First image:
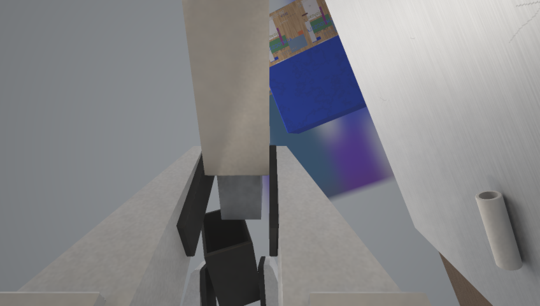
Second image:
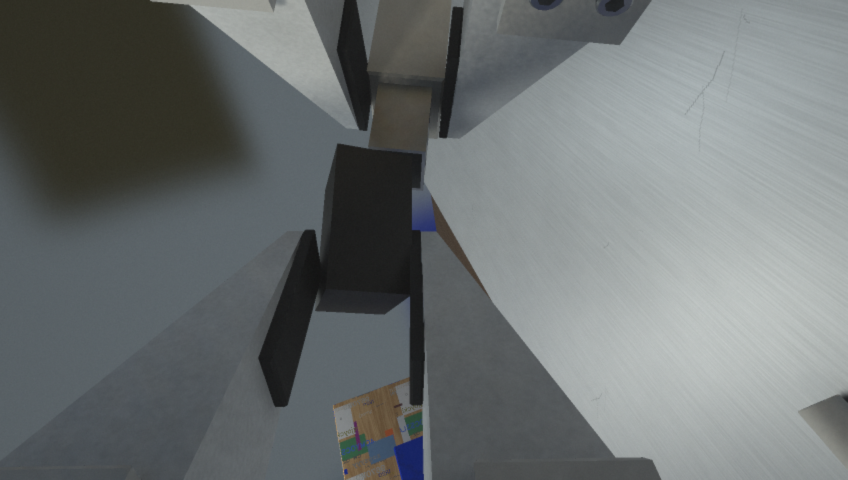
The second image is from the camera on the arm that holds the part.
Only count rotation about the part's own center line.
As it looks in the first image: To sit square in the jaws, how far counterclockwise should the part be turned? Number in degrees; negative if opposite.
-17.2

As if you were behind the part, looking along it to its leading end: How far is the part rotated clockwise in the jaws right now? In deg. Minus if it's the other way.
+17.2

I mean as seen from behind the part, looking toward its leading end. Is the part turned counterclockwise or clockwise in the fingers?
clockwise

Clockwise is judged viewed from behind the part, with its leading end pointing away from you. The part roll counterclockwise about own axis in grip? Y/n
no

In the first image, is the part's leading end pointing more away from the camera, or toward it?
toward
